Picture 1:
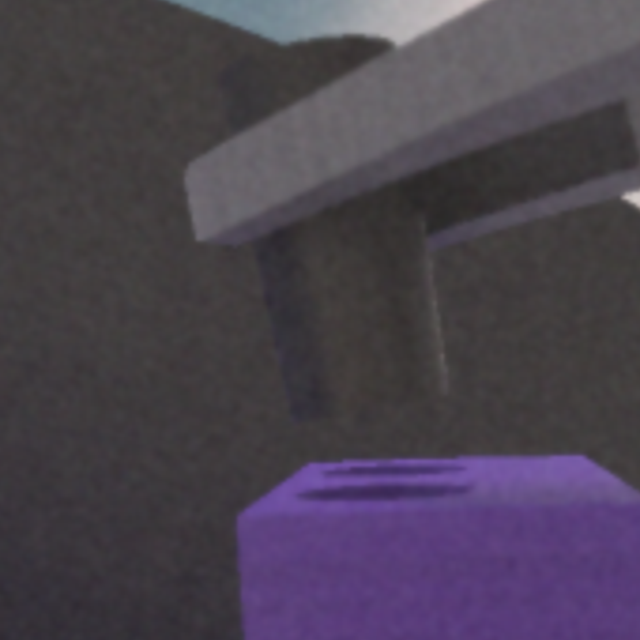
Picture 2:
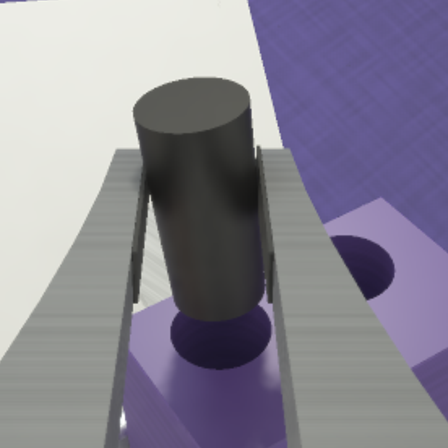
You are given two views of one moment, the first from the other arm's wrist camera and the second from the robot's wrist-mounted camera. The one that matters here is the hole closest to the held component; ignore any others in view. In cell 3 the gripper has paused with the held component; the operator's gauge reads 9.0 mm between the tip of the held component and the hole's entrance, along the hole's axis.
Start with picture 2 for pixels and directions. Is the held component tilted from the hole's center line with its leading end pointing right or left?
Right
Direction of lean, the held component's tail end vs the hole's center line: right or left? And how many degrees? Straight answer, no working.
3.3 deg left
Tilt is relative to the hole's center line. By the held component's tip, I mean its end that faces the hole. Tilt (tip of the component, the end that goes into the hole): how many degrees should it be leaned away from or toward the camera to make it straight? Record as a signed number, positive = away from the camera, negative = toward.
7.6°
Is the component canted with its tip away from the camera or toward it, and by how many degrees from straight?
Tip toward the camera, 7.6°
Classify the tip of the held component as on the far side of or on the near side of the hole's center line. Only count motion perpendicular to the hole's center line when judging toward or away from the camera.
Far side
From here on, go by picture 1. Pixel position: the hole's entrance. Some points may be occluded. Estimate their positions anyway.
(383, 491)
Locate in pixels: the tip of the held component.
(370, 408)
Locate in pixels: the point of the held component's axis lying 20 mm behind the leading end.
(338, 230)
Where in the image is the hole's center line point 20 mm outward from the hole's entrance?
(376, 308)
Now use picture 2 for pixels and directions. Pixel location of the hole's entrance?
(220, 329)
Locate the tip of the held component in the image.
(219, 291)
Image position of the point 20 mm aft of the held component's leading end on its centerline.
(205, 201)
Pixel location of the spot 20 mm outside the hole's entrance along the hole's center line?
(215, 253)
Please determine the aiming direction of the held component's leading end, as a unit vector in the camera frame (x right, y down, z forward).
[0.13, 0.86, 0.50]
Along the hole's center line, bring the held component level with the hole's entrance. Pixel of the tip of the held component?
(221, 324)
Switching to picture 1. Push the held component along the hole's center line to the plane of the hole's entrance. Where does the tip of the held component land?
(374, 491)
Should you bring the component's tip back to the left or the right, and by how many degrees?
The left, 8.2°
